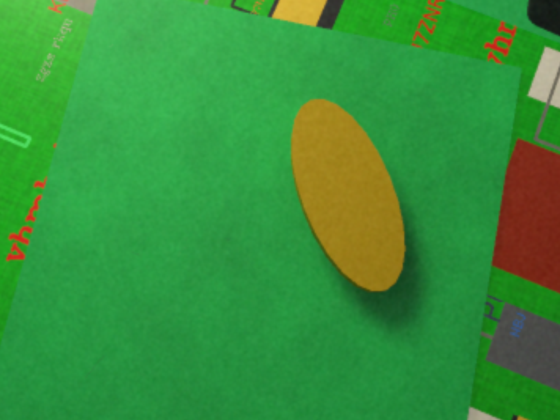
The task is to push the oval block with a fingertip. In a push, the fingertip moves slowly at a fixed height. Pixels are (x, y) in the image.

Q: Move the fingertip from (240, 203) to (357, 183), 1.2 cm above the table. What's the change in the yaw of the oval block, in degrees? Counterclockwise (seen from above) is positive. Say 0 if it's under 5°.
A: -21
